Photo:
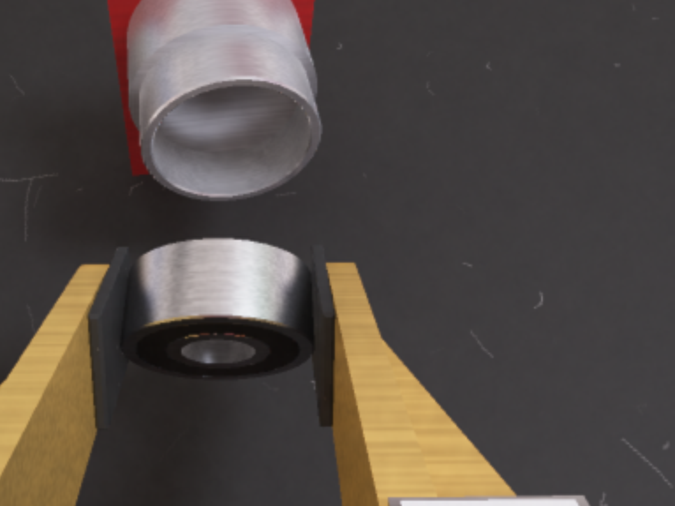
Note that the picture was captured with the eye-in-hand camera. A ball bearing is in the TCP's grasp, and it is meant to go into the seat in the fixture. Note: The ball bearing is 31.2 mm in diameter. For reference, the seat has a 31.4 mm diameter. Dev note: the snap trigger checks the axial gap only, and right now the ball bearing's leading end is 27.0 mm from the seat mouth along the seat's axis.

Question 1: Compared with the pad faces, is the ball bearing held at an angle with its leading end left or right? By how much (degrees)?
0°

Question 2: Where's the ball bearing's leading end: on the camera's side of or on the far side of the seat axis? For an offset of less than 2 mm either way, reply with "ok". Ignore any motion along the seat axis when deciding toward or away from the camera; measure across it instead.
far side

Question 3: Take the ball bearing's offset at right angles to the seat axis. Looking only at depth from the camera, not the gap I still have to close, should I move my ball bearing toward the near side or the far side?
Toward the near side.

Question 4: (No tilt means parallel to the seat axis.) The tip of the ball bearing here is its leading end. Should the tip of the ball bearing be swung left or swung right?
It should be swung left.

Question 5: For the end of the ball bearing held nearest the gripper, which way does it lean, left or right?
left

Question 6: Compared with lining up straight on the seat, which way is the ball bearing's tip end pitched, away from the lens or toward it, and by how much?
Toward the lens, 8°

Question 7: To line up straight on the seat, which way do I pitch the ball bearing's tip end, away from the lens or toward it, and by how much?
Away from the lens, 8°

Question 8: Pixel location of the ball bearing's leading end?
(220, 279)

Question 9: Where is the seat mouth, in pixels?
(233, 145)

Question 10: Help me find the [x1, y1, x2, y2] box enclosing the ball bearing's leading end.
[128, 239, 310, 313]

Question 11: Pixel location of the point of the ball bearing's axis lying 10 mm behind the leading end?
(218, 338)

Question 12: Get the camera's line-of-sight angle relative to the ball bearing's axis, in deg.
67°

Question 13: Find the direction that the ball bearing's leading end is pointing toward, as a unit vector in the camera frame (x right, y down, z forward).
[-0.01, -0.78, 0.63]

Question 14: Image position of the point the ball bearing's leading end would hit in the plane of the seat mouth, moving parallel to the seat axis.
(205, 161)

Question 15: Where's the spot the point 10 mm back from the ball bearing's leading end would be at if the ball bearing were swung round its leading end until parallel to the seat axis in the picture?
(227, 334)
